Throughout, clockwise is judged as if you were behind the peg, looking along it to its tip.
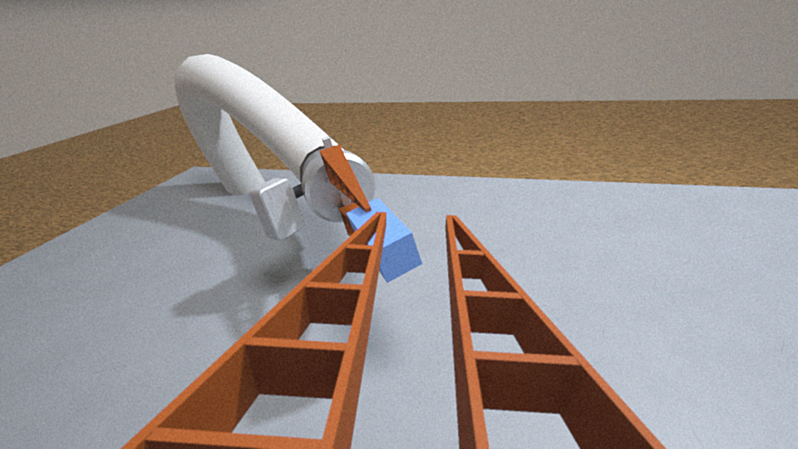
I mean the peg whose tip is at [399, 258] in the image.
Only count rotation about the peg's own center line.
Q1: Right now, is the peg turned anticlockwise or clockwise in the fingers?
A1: Clockwise

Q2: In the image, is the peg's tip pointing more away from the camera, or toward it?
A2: Toward
